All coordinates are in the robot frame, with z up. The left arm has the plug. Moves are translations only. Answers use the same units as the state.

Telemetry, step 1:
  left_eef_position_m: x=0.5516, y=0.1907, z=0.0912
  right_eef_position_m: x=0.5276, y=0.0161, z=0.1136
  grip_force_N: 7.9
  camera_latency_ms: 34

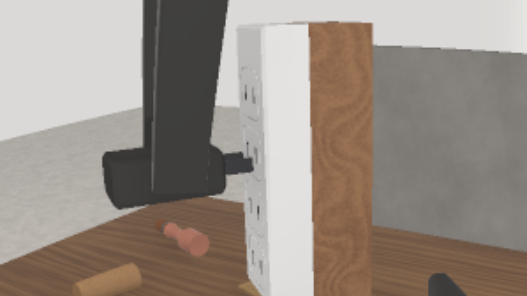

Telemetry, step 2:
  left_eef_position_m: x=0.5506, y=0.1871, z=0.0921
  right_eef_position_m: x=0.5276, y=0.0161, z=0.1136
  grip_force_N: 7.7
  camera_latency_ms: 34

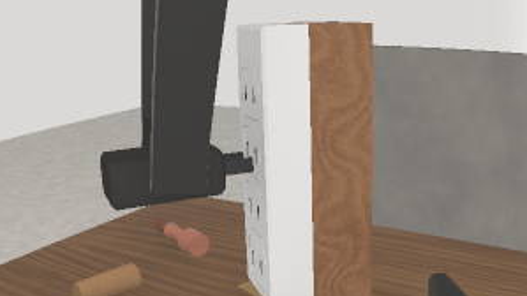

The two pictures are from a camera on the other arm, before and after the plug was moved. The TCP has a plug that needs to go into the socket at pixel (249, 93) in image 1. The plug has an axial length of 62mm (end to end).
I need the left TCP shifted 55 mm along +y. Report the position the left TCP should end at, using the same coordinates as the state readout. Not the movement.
x=0.5506, y=0.2421, z=0.0921
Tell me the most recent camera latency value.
34 ms
